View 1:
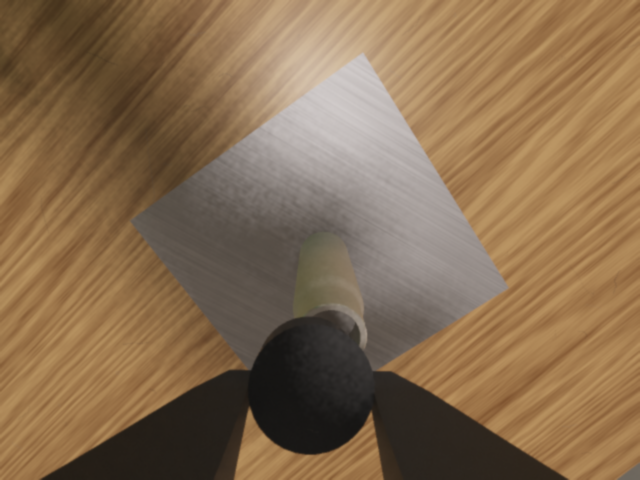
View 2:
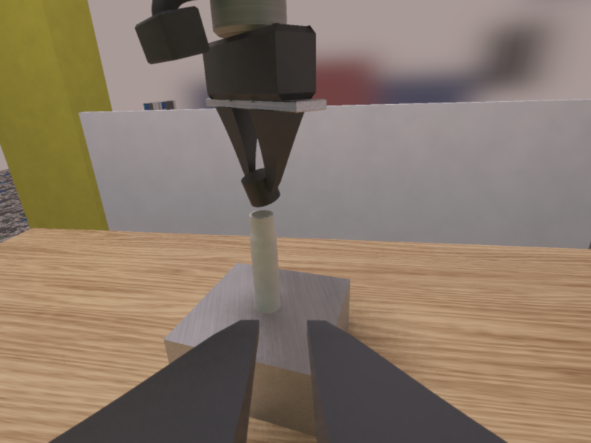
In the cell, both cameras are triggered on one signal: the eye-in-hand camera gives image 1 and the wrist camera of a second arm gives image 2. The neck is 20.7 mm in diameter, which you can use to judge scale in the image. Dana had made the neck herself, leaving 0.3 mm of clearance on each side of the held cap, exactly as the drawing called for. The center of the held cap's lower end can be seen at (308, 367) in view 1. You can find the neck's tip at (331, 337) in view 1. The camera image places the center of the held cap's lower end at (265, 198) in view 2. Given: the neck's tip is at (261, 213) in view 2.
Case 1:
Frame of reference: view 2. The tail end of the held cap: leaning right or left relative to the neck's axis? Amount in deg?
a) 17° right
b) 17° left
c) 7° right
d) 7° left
b
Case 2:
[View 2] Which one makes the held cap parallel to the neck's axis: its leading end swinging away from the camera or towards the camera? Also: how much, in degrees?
7° towards
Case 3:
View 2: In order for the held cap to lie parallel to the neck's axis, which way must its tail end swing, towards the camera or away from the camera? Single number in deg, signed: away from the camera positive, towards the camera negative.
7
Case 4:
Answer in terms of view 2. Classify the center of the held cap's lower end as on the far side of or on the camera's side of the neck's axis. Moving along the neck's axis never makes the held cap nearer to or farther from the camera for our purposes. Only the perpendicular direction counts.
camera's side
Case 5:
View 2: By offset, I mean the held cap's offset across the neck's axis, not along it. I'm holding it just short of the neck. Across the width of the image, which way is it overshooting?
To the right.
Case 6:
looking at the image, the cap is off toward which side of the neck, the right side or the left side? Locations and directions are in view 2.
the right side
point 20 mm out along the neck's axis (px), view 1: (334, 374)
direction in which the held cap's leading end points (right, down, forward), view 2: [0.31, 0.81, 0.49]
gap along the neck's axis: 15 mm
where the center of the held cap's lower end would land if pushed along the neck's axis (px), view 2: (266, 215)
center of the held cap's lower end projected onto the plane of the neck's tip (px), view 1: (308, 342)
